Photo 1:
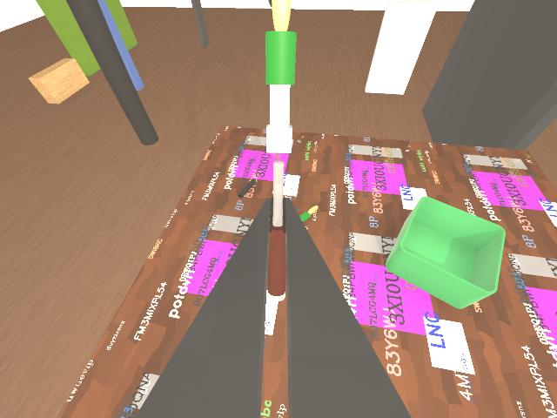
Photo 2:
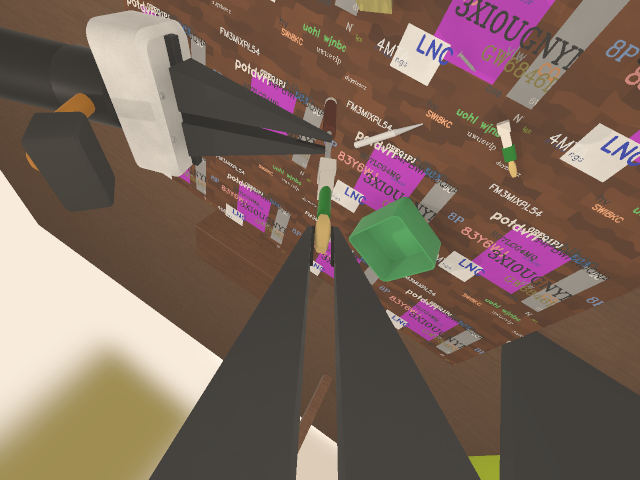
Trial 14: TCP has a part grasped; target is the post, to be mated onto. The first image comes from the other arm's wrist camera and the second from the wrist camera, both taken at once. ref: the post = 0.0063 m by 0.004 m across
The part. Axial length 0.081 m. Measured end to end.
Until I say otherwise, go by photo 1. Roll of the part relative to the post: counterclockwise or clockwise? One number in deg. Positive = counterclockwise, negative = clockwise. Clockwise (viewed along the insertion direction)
0

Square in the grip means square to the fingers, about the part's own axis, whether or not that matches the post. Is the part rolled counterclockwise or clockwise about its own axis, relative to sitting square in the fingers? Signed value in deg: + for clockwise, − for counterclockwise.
+8
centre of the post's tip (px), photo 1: [278, 161]
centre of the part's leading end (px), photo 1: [278, 150]
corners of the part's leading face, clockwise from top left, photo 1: [267, 148], [290, 148], [291, 153], [266, 152]
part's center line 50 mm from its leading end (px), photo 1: [280, 45]
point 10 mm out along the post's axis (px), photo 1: [279, 143]
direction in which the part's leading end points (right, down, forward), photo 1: [-0.02, 0.89, 0.46]
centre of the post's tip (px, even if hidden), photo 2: [327, 161]
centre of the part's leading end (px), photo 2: [327, 166]
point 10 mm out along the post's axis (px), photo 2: [326, 169]
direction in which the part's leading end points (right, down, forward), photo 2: [0.05, -0.73, 0.68]
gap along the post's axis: 6.2 mm
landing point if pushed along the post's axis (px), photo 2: [327, 161]
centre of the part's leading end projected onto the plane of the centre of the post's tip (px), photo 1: [278, 161]
